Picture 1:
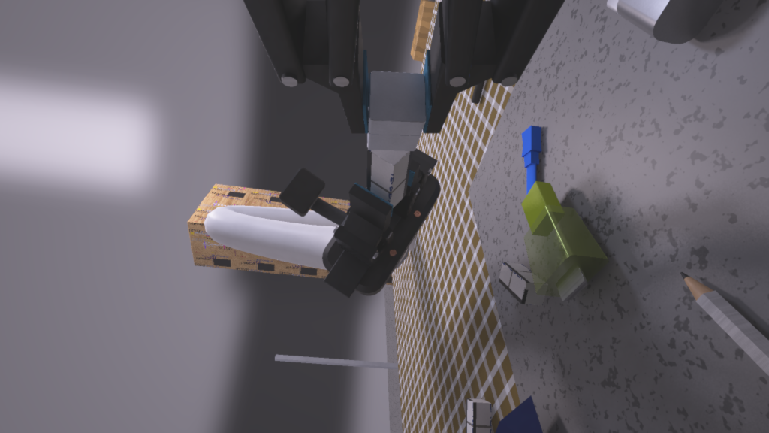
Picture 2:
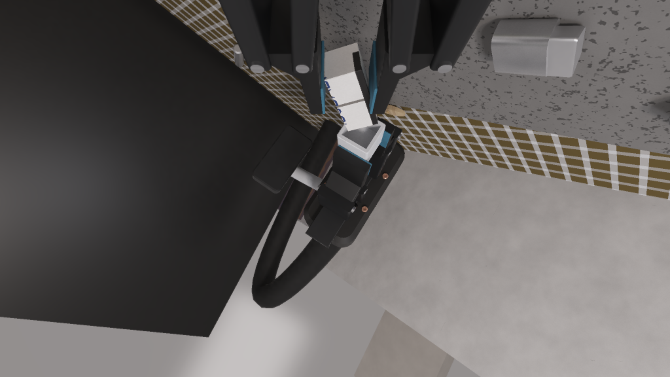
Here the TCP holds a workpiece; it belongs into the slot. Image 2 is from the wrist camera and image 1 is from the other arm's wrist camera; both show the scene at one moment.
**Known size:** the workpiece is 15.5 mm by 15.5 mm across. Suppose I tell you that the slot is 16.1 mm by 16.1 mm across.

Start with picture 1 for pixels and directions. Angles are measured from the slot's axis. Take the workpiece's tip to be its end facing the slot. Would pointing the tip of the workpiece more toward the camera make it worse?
No

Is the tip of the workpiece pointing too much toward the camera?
No

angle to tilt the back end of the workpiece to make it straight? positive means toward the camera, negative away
-18°

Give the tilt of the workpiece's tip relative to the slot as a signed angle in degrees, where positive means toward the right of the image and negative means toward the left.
-4°

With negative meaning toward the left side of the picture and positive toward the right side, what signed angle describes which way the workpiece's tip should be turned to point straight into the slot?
+4°

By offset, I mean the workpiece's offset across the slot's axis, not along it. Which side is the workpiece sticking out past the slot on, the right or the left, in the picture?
right

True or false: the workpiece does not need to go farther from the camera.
False

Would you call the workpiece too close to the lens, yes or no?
Yes
